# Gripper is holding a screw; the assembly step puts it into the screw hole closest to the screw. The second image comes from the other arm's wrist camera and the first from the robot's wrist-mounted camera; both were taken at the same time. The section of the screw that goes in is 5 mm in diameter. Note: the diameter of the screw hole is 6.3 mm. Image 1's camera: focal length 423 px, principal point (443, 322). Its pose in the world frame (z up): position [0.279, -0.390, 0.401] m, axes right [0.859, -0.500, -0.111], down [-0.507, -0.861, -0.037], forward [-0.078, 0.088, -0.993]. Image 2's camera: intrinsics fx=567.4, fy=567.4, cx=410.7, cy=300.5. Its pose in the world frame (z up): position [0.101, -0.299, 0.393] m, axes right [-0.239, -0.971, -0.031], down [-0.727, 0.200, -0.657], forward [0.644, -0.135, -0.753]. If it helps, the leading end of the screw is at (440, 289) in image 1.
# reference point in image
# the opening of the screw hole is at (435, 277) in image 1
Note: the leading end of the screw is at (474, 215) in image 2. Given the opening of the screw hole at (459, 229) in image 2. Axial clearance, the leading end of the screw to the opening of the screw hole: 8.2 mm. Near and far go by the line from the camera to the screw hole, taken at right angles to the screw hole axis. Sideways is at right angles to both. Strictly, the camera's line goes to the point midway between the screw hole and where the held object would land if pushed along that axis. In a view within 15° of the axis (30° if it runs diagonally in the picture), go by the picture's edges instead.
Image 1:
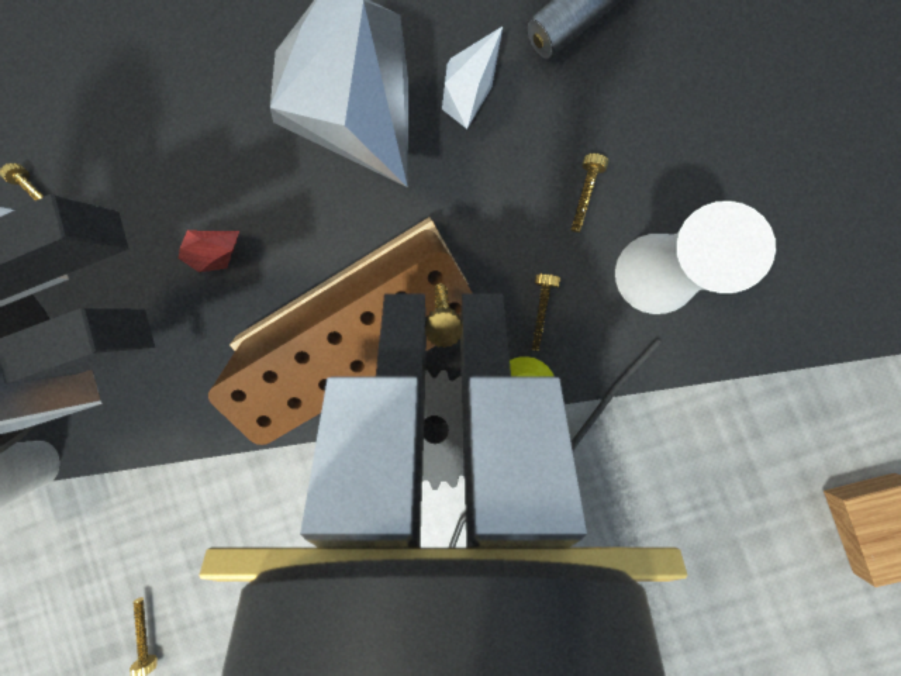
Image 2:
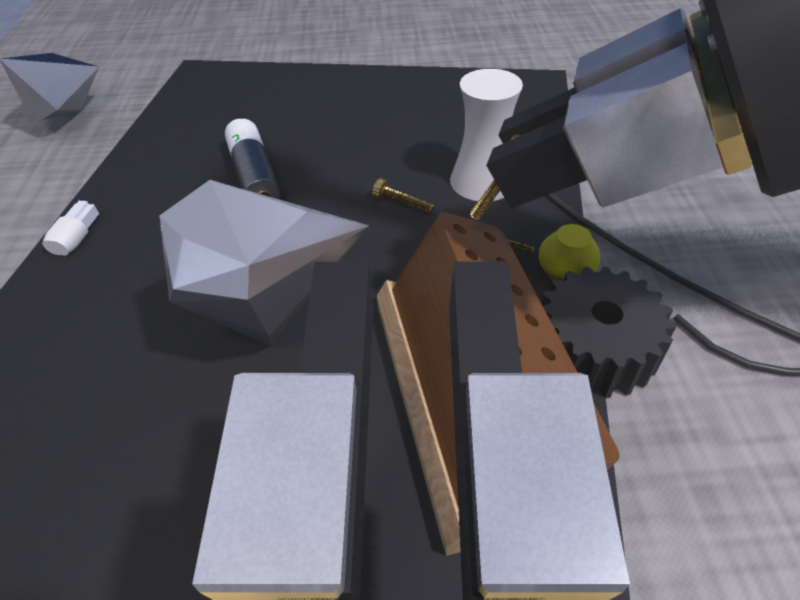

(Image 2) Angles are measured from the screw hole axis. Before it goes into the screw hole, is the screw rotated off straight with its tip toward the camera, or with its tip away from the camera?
It's rotated with its tip away from the camera.

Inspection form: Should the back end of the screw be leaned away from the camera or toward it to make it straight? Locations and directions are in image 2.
The back end should be leaned 7.0° away from the camera.

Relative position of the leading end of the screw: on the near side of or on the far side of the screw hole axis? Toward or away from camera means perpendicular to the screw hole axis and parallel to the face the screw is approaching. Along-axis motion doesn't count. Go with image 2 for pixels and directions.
far side

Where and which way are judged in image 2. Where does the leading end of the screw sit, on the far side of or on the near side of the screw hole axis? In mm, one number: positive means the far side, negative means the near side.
+1.4

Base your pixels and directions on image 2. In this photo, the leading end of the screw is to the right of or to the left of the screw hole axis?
right
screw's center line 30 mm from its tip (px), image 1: (443, 320)
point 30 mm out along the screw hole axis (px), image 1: (447, 304)
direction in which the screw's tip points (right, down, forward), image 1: [-0.03, -0.41, 0.91]
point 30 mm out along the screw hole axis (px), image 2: (498, 171)
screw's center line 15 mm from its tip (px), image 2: (493, 189)
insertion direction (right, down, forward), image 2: [-0.46, 0.67, 0.59]
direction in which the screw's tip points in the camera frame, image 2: [-0.43, 0.59, 0.68]
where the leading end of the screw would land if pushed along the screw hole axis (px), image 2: (464, 230)
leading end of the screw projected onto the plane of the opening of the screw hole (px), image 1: (437, 282)
